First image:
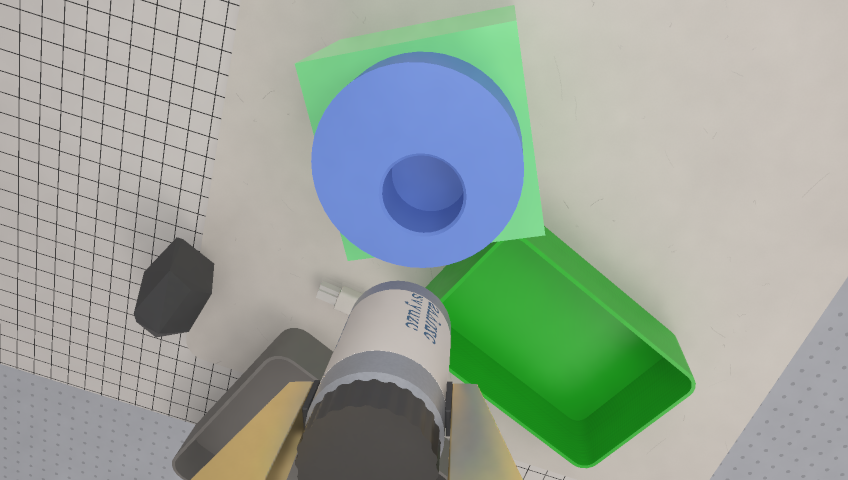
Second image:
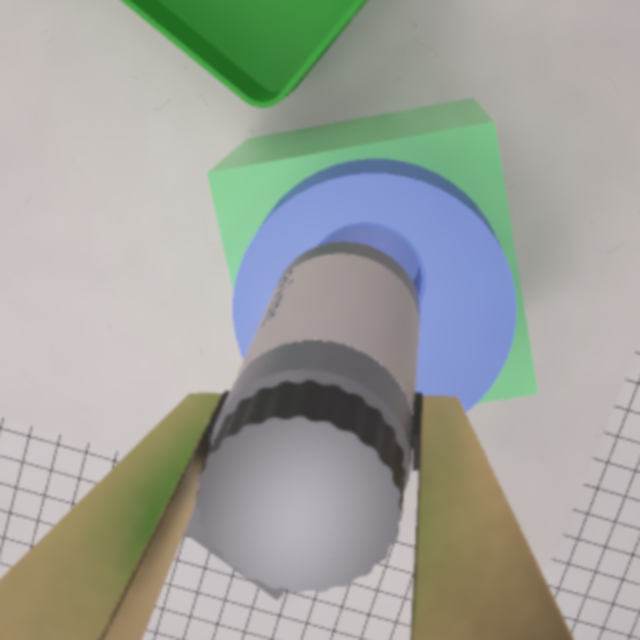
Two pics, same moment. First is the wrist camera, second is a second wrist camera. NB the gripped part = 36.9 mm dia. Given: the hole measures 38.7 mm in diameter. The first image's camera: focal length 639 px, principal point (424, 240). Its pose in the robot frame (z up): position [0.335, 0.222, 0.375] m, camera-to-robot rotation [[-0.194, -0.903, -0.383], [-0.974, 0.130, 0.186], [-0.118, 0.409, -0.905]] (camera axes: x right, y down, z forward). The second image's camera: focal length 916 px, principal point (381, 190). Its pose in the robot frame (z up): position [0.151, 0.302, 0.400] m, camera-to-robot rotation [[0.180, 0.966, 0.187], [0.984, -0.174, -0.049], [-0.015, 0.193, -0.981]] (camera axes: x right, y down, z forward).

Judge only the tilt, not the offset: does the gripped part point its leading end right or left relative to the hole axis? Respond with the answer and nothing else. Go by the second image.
Right

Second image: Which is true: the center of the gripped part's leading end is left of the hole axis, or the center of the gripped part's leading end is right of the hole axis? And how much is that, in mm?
4.4 mm left

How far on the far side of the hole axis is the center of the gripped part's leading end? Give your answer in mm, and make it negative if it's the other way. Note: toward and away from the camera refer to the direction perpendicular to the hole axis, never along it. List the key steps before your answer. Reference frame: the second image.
The second image: leading end at (347, 307), hole at (365, 280)
The first image: leading end at (400, 326), hole at (422, 196)
Let g be the gap along the axis, d the offset away from the second image's camera, and s the offset to the right in the second image
s ≈ -4.4 mm
In the second image it looks 7.1 mm out along the axis: 0.29 g + 0.96 d + 0.02 s = 7.1
In the first image it looks 46.9 mm out along the axis: 0.37 g - 0.91 d + 0.18 s = 46.9
Solving: g = 84.5 mm, d = -18.0 mm
=> -18.0

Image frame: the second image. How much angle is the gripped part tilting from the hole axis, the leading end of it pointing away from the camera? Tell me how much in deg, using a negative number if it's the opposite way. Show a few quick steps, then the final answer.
Leading end at (347, 307)
50 mm back along its center line: (321, 413)
If it were straight, that would be at (333, 387)
The difference has a component of 28.3 px away from the camera
At about 4.71 px/mm, that's 28.3 / 4.71 = 6.0 mm
Its tail end leans asin(6.0 / 50) = 7° that way, so its leading end points toward the camera
=> -7
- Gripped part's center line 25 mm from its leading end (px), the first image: (392, 359)
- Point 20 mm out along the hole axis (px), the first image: (416, 211)
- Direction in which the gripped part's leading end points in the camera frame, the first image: [0.07, -0.30, 0.95]
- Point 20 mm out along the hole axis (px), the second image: (364, 298)
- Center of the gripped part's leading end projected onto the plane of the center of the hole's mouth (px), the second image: (360, 228)
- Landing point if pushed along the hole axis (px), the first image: (427, 232)
